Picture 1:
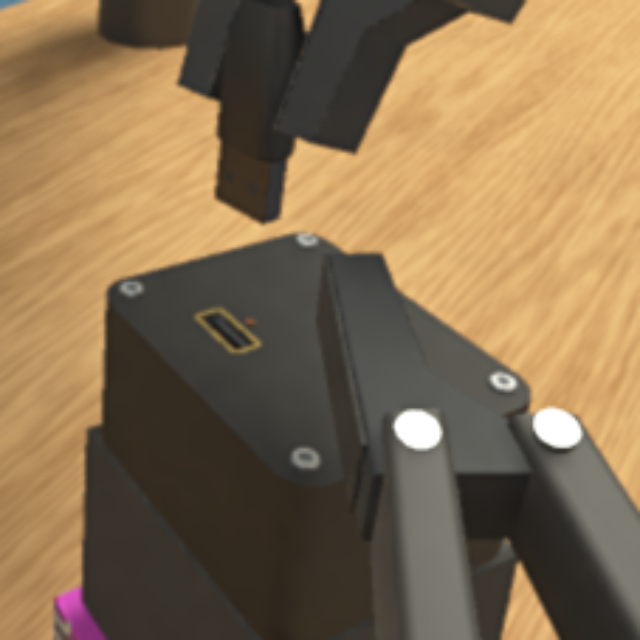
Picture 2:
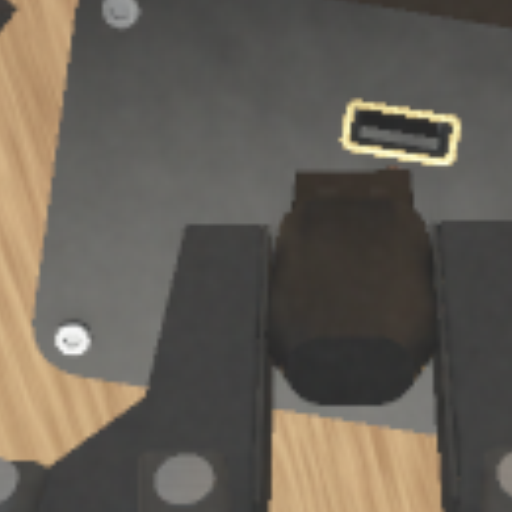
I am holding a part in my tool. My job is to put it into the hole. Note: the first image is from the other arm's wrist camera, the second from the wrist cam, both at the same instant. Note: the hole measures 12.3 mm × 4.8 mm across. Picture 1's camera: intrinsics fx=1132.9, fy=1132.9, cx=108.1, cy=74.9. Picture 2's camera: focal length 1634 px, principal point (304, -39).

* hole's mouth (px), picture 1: (227, 330)
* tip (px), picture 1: (246, 209)
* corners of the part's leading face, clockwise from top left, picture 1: (212, 199), (230, 192), (281, 219), (263, 226)
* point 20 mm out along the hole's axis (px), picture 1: (235, 236)
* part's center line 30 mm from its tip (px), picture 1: (266, 44)
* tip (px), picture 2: (353, 189)
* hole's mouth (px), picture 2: (400, 133)
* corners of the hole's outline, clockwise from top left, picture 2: (354, 106), (454, 123), (446, 159), (347, 143)
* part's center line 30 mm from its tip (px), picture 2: (351, 326)
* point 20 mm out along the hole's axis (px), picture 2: (406, 192)
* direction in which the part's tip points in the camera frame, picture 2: [0.04, -0.26, 0.97]
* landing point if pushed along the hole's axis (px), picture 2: (353, 102)
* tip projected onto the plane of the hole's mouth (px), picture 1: (234, 352)
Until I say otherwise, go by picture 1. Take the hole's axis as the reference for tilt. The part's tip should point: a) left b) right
b
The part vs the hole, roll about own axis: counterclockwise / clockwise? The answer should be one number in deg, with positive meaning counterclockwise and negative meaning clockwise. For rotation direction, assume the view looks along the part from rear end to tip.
10.9
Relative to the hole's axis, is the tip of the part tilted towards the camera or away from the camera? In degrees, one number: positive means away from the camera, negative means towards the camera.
-1.2
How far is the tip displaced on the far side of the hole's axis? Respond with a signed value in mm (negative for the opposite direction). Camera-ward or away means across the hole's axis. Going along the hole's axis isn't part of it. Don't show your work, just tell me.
-6.8
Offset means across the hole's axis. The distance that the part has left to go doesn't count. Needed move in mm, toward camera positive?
-6.8 mm
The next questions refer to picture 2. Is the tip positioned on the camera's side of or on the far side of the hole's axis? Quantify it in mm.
camera's side, 4.2 mm
